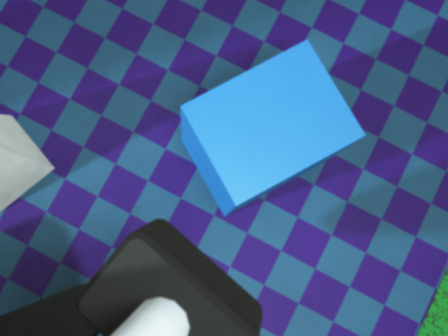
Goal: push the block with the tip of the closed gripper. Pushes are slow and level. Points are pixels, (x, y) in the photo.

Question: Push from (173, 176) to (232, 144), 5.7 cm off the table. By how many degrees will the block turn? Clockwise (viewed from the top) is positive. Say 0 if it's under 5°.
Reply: 0
